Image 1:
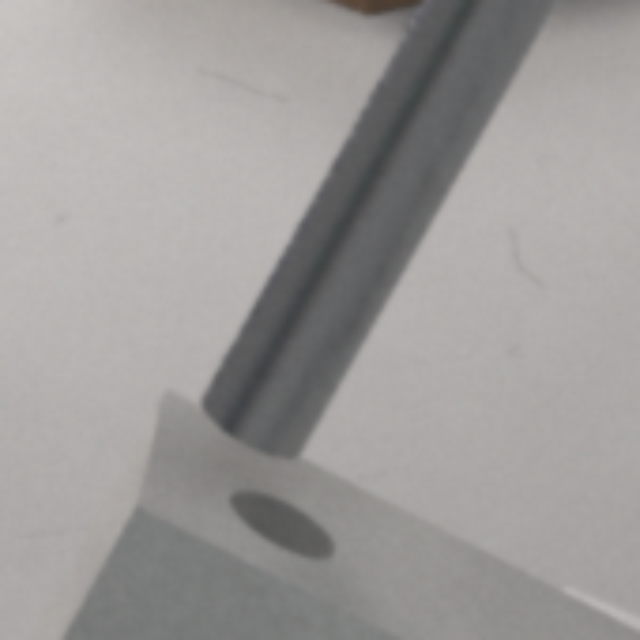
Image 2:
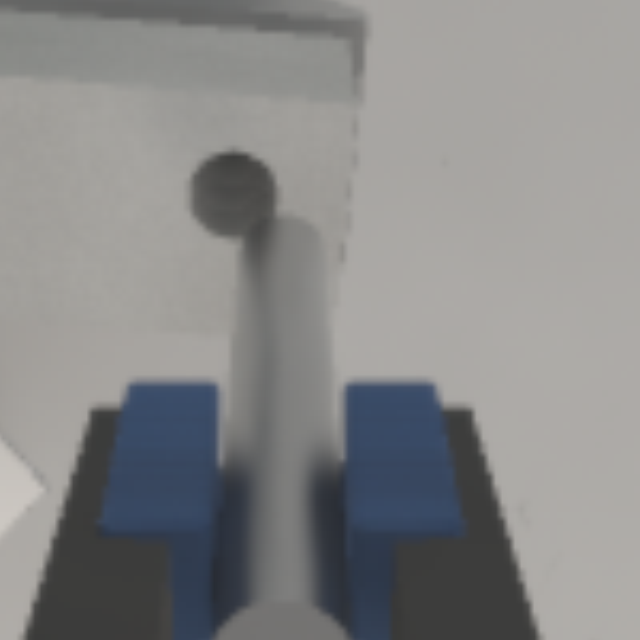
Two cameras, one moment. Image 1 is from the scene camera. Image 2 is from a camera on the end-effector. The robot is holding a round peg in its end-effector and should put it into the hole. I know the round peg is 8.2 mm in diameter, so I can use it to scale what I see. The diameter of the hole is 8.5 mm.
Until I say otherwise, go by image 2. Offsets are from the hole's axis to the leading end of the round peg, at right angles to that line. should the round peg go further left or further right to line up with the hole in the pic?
further left
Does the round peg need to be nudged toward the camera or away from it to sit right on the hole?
Toward it
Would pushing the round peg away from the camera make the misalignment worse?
Yes
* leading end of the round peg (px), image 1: (251, 425)
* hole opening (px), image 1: (283, 524)
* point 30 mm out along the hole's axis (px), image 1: (481, 173)
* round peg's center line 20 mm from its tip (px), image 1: (381, 194)
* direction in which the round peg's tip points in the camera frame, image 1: [-0.48, 0.80, 0.35]
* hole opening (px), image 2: (232, 195)
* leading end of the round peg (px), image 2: (282, 256)
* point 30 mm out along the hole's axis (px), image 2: (223, 303)
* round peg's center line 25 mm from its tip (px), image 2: (281, 350)
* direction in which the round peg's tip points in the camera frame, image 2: [0.00, -0.30, 0.95]
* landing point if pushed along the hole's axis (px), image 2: (282, 243)
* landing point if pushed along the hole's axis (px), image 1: (226, 471)
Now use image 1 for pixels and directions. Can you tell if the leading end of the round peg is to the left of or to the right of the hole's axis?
left
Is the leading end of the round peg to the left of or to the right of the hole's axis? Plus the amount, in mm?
5.4 mm left
